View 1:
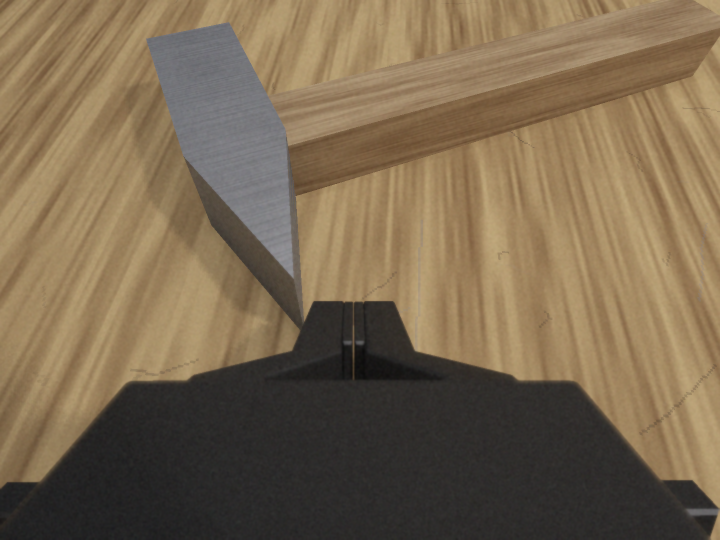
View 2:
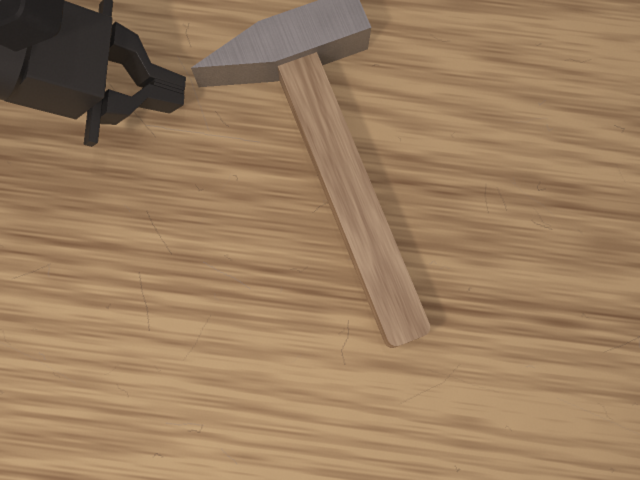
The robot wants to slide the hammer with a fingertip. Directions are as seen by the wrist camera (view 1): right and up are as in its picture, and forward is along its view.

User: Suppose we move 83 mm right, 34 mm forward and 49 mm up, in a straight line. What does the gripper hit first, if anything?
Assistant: Nothing

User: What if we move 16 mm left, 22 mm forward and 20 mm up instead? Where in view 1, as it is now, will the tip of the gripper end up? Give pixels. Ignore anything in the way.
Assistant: [301, 261]

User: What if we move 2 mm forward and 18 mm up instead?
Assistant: [353, 267]

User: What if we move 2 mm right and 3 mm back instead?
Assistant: [363, 341]
